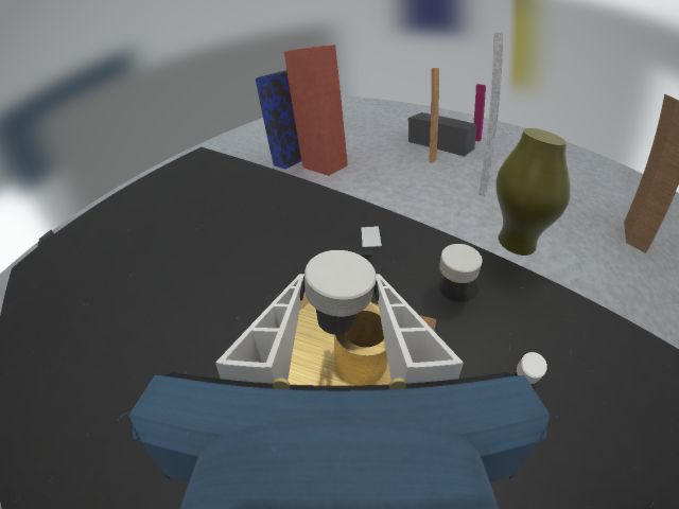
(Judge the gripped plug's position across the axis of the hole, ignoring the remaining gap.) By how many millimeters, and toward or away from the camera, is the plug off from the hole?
3 mm away from the camera.

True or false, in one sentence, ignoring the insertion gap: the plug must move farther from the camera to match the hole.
False, it must not move farther from the camera.

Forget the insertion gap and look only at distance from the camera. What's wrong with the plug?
Too far from the camera.

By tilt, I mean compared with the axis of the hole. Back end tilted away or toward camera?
away

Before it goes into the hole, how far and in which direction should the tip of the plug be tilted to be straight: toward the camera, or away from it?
4° away from the camera

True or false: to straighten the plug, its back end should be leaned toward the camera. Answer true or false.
true

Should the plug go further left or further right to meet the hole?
right

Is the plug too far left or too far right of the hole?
left

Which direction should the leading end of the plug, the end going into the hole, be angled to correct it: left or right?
right

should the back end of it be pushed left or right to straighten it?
left
